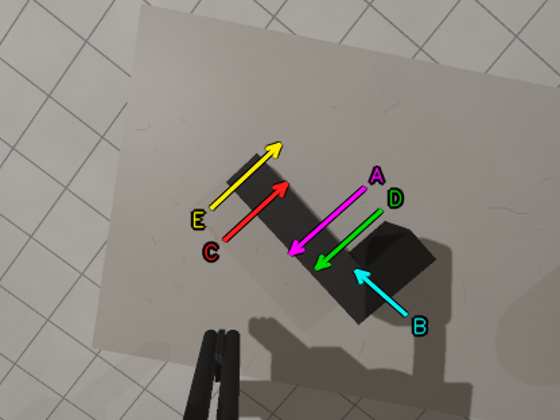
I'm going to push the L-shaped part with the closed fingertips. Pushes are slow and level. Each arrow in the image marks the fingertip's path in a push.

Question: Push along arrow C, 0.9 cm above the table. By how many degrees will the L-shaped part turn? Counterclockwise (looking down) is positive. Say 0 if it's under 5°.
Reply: -26
